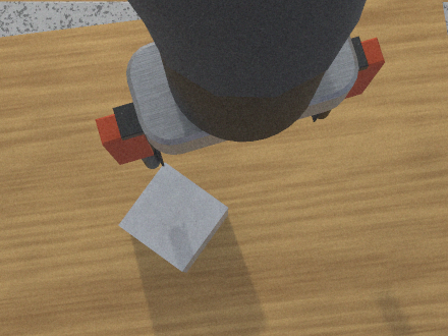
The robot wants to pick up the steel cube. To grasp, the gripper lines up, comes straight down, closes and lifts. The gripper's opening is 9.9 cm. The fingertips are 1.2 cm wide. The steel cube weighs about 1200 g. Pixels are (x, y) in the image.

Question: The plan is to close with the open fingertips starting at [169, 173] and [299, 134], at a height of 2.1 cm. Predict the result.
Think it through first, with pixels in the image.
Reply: Way in: a finger hits the steel cube at [166, 173].
Answer: A finger hits the steel cube on the way in.
